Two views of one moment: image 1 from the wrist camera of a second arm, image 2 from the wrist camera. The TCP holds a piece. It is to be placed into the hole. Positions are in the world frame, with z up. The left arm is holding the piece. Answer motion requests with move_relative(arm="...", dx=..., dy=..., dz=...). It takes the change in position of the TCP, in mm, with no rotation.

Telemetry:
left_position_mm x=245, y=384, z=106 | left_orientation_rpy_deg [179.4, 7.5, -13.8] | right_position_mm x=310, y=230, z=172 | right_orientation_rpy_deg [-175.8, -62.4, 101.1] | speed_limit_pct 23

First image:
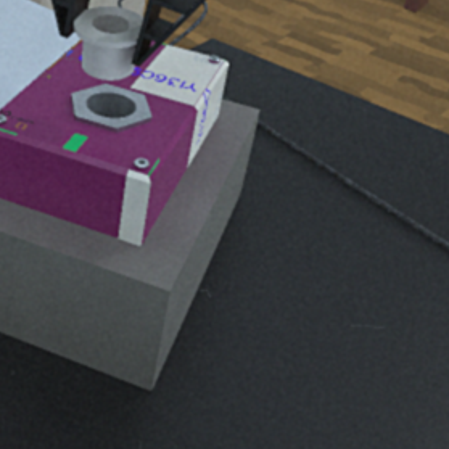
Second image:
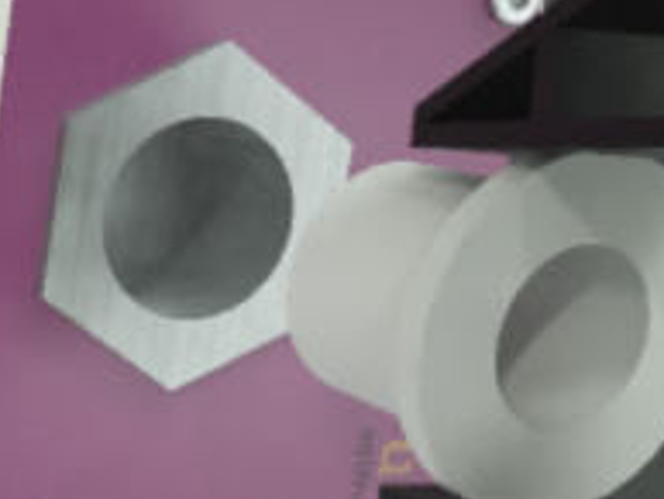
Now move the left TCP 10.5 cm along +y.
move_relative(arm="left", dx=0, dy=105, dz=0)
